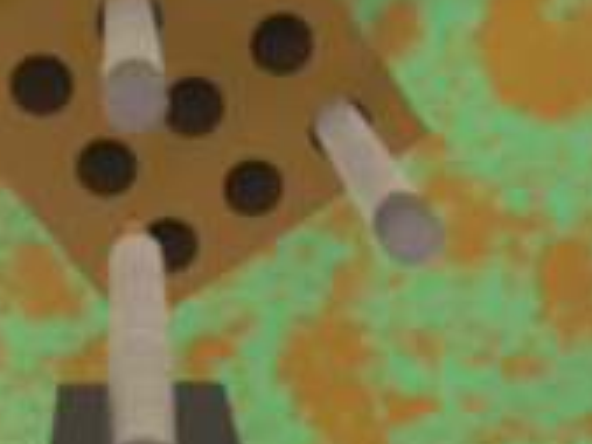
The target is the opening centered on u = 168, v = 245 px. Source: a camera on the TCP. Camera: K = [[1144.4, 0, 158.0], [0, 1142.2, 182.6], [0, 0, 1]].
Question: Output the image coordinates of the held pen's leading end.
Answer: x=134, y=215
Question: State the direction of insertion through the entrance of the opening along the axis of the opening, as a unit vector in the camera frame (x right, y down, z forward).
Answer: [-0.04, -0.33, 0.94]
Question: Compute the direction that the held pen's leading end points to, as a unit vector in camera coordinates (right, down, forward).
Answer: [-0.03, -0.35, 0.94]
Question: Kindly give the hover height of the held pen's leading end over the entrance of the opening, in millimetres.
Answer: 3.5
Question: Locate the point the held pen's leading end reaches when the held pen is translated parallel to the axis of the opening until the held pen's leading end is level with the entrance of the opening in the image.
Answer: x=134, y=208
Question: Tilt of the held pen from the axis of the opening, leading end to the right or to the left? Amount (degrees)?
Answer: 0.5° right
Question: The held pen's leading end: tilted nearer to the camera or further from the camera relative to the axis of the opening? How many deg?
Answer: 0.8° nearer
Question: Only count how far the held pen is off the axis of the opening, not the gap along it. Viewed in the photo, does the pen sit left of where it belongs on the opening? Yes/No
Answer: Yes
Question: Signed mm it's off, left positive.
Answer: 6.1 mm
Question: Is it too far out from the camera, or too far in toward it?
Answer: Too far in toward the camera, 8.6 mm.
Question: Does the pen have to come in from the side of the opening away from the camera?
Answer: No
